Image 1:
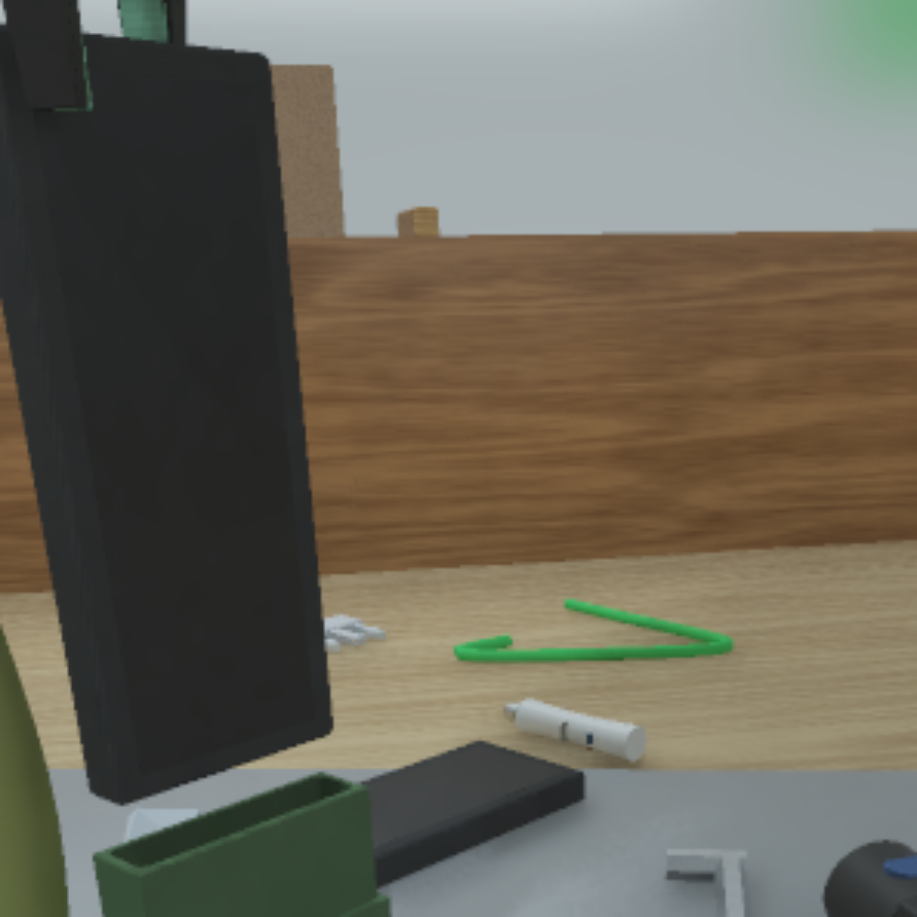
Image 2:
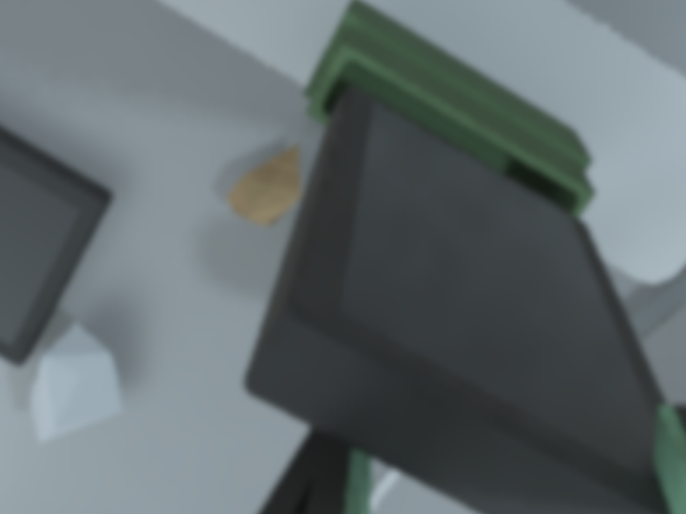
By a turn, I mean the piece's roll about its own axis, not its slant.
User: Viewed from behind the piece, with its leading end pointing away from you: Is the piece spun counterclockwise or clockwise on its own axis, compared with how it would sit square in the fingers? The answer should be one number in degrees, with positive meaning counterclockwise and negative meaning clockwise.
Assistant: -32
